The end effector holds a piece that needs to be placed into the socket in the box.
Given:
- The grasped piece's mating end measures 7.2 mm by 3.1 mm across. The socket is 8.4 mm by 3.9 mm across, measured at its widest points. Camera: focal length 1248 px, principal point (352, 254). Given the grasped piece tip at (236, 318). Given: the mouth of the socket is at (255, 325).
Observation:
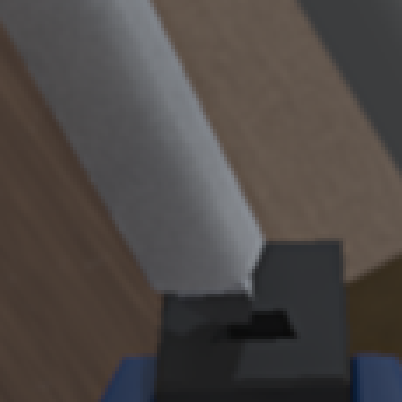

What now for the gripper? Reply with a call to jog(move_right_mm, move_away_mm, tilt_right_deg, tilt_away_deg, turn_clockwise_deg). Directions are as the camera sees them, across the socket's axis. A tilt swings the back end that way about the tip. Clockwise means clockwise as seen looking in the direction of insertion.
jog(1.7, -0.5, 18, -7, -15)
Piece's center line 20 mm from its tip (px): (151, 155)
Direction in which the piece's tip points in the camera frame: [0.31, 0.74, 0.60]

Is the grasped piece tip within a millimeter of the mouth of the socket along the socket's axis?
Yes
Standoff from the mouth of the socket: 1 mm
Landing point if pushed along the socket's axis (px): (237, 323)
